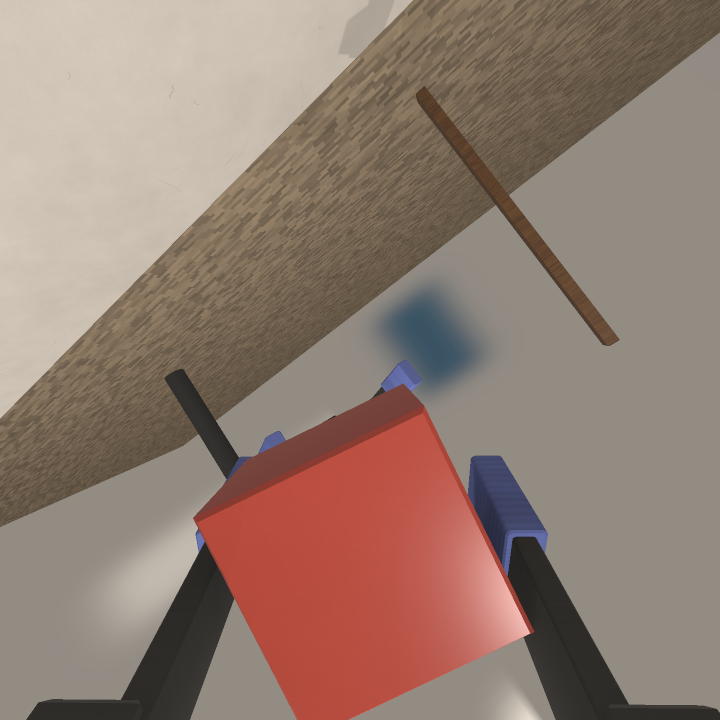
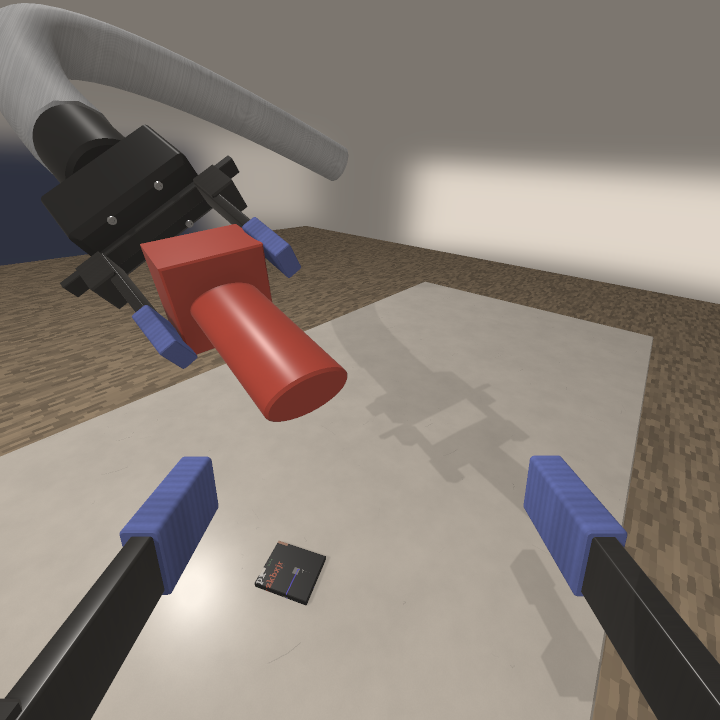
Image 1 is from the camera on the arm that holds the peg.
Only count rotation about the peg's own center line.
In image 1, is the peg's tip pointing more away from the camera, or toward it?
Away

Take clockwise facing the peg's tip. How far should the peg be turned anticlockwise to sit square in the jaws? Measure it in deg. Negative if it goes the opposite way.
26

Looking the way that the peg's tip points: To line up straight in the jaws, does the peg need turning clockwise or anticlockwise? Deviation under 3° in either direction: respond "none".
Clockwise

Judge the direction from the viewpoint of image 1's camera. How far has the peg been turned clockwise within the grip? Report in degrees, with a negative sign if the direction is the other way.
-26
